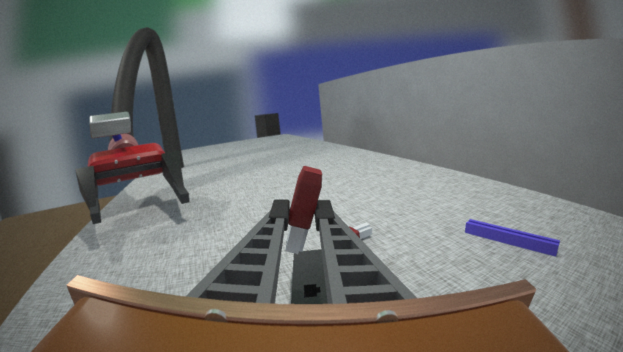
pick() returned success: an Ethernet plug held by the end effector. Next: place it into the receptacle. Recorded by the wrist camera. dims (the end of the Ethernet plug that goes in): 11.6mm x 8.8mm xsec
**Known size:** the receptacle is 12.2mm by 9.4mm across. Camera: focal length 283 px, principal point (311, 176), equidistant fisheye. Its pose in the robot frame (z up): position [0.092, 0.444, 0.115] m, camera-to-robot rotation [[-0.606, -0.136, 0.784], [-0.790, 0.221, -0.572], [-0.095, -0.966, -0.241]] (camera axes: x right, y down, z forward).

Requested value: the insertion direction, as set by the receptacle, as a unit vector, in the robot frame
[0.00, 0.00, -1.00]
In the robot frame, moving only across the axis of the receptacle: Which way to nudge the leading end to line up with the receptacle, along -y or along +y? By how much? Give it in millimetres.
-y, 5.7 mm
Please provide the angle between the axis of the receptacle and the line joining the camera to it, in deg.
53°
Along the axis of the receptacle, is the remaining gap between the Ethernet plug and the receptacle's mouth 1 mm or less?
No
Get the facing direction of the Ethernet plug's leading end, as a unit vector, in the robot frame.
[0.18, 0.29, -0.94]
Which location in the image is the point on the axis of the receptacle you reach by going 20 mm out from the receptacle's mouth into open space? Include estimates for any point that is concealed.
(306, 261)
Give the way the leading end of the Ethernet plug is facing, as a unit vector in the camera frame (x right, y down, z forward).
[-0.25, 0.95, 0.20]
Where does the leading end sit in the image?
(291, 247)
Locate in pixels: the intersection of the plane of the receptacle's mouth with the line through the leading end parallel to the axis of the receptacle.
(298, 292)
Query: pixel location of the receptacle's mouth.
(310, 290)
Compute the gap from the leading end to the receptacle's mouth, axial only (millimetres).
29.2 mm
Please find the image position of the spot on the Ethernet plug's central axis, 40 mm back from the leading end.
(311, 174)
